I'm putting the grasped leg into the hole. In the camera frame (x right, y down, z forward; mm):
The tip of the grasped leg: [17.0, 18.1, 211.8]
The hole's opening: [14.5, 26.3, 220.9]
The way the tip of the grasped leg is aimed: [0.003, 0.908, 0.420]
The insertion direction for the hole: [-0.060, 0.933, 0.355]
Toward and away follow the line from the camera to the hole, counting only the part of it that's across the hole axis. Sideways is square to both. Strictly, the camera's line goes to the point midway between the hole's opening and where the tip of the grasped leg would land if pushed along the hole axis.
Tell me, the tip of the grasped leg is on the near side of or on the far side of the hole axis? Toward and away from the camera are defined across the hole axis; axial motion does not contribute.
near side
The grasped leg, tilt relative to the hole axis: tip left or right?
right
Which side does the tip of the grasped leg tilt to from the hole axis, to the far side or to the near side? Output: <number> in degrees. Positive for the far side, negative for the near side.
4
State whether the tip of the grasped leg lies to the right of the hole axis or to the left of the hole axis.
right
